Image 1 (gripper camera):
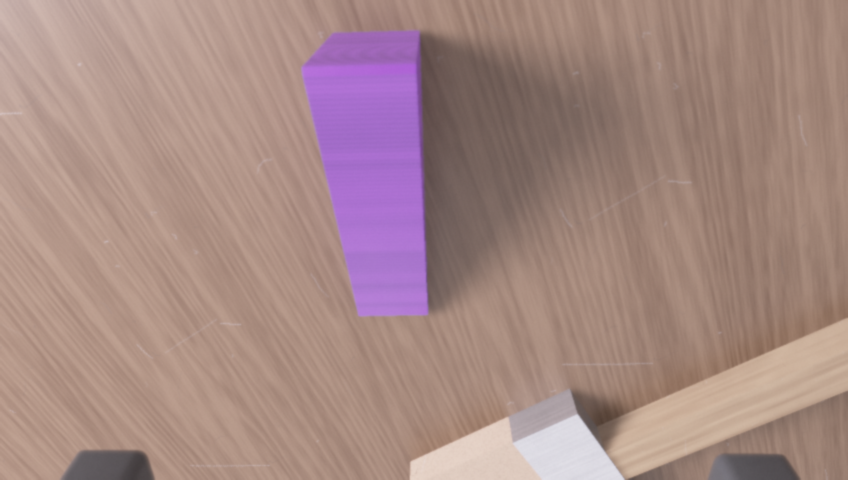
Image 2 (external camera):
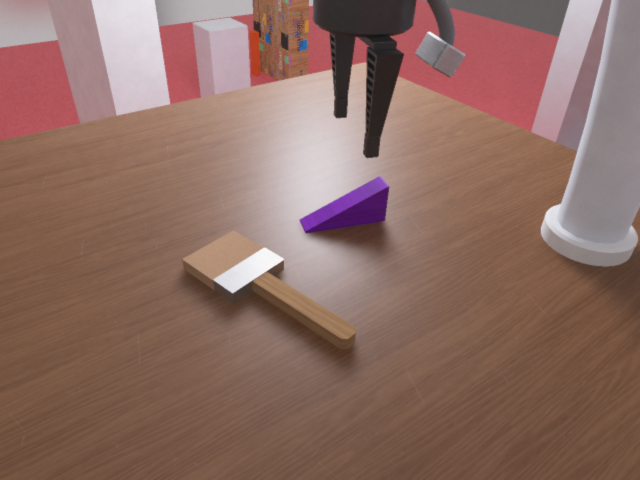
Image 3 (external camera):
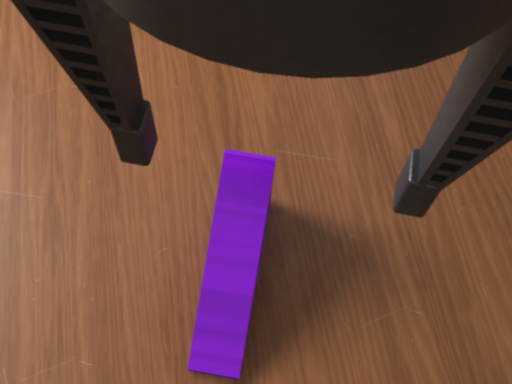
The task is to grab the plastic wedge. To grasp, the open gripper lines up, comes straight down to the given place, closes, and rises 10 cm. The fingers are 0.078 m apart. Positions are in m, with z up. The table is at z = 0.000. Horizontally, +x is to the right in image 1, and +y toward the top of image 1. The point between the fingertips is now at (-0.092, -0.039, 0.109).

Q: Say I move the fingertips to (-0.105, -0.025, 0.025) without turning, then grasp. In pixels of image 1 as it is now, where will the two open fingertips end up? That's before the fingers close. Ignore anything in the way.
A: (231, 169) and (534, 169)

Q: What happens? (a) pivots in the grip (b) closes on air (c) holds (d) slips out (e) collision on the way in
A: c

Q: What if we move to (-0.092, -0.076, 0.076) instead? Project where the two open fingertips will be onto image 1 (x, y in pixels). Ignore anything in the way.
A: (253, 469) and (605, 472)
